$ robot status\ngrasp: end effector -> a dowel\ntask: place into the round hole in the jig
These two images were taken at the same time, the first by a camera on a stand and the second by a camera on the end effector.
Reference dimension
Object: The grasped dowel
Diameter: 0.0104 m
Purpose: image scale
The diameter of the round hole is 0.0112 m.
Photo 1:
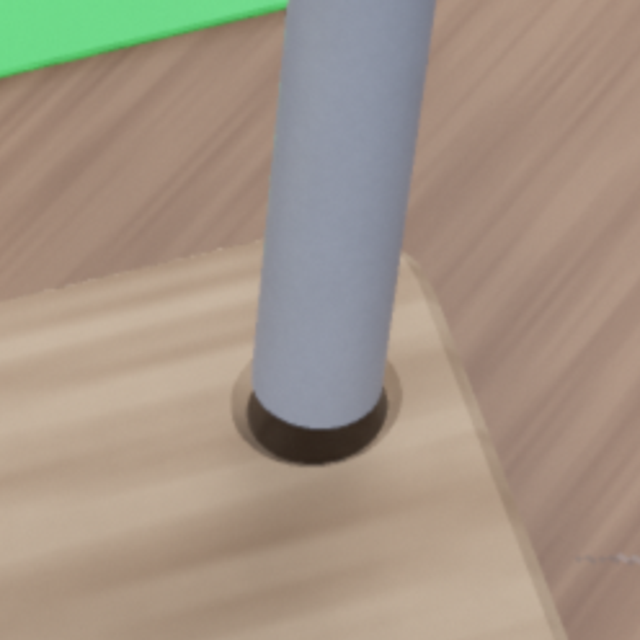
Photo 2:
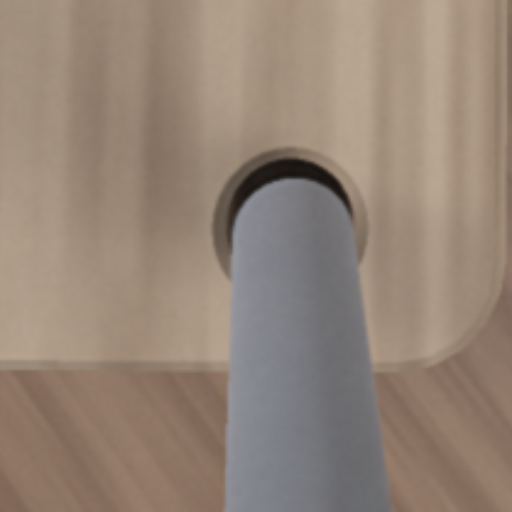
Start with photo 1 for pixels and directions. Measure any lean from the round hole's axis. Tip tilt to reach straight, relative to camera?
3° away from the camera.
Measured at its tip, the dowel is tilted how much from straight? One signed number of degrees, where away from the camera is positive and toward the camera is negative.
-3°
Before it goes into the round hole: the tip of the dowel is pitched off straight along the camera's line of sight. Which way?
Toward the lens
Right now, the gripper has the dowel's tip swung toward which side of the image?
Left
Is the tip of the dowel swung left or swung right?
It's swung left.
